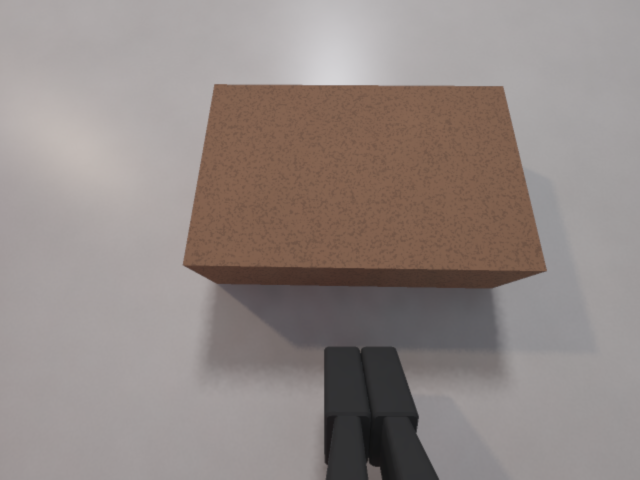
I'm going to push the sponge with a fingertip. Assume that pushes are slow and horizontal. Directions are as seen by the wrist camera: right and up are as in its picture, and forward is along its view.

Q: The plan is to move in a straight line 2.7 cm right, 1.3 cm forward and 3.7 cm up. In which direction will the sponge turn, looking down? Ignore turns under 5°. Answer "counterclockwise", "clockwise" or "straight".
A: counterclockwise

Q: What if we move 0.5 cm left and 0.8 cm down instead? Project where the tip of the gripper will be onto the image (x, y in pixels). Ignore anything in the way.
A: [342, 397]
